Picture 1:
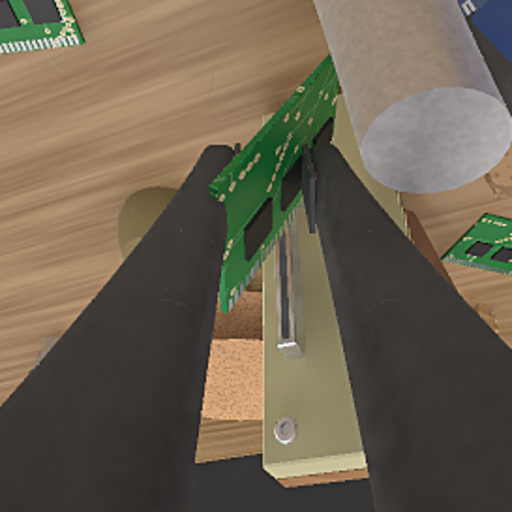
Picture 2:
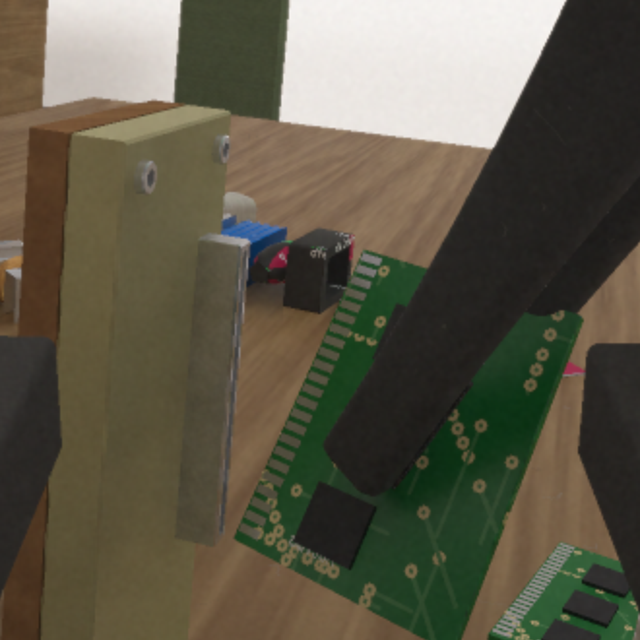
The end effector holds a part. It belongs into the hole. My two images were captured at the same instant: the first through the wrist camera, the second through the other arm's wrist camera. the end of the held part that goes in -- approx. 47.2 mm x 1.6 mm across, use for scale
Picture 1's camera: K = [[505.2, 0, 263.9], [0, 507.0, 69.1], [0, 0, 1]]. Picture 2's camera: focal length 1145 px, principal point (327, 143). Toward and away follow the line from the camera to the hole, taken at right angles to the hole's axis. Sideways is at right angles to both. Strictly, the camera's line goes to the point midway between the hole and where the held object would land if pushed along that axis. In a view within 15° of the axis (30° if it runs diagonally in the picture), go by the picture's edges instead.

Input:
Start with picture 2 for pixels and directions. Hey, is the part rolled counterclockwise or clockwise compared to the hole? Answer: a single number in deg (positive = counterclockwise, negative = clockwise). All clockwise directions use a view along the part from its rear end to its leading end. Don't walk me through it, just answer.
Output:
-31.6
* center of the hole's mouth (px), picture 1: (282, 243)
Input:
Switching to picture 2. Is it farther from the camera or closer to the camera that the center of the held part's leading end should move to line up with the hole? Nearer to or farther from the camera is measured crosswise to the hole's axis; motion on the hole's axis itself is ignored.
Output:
farther
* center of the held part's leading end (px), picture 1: (282, 228)
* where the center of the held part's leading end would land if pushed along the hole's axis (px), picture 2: (225, 374)
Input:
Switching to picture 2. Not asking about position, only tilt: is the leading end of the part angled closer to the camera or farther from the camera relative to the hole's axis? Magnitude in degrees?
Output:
18.9° farther
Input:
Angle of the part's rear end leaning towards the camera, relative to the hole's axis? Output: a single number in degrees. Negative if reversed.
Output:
18.9
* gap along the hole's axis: 13 mm
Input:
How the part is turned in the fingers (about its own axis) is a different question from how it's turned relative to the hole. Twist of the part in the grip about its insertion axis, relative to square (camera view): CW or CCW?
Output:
CW
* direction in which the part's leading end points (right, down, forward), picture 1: [0.00, 0.81, 0.59]
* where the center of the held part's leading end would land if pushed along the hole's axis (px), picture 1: (300, 257)
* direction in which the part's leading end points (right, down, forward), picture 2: [-0.80, -0.20, 0.57]
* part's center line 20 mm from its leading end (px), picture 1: (285, 168)
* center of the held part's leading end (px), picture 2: (302, 389)
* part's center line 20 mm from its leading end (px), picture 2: (412, 434)
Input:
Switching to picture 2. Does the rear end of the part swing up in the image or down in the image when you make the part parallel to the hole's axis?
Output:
up
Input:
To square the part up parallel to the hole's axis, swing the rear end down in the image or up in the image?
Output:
up
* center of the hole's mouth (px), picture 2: (232, 395)
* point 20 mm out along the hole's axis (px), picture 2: (354, 419)
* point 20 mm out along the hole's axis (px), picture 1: (253, 196)
